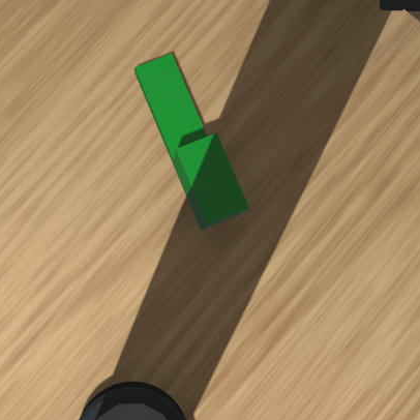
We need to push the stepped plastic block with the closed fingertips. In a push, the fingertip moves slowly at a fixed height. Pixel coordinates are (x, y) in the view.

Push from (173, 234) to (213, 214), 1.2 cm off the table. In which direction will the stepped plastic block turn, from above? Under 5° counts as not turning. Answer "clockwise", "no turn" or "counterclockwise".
counterclockwise

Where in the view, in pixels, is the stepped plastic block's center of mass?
(198, 162)

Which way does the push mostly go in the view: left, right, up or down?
right
